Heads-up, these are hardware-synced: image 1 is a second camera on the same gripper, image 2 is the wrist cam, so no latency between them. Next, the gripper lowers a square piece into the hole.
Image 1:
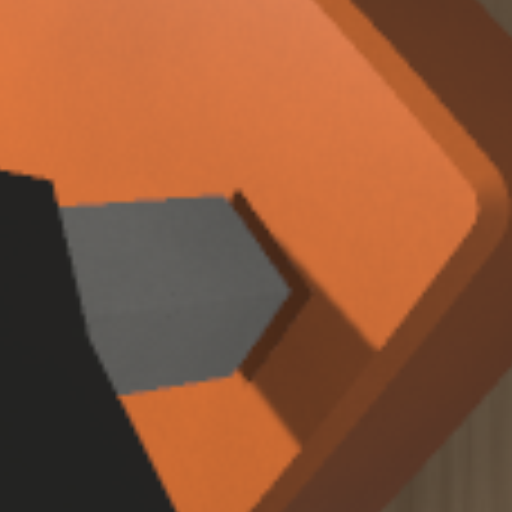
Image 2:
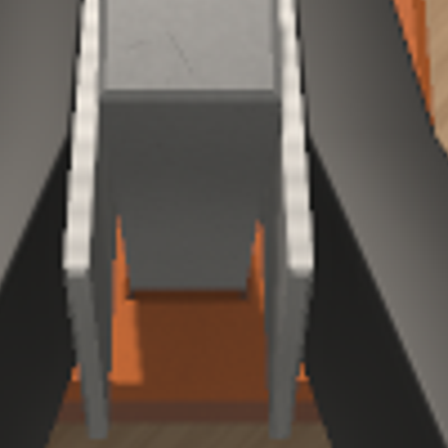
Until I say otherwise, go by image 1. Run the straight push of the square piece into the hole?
Yes. It's lined up and straight, so slide it straight in.
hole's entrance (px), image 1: (242, 288)
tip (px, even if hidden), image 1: (233, 285)
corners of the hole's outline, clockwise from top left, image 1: (238, 190), (310, 293), (246, 384), (182, 283)
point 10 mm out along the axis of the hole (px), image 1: (161, 298)
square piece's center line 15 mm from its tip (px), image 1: (106, 301)
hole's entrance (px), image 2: (187, 240)
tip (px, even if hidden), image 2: (188, 235)
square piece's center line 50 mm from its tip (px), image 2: (189, 51)
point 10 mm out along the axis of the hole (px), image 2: (187, 215)
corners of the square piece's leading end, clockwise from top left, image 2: (138, 187), (238, 187), (239, 284), (137, 284)
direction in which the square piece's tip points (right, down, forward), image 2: [0.00, 0.34, 0.94]
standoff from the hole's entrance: 1.1 mm
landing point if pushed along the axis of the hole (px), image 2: (188, 237)
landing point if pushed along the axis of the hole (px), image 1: (241, 284)

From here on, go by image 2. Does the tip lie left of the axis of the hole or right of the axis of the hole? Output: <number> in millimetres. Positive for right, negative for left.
0.1
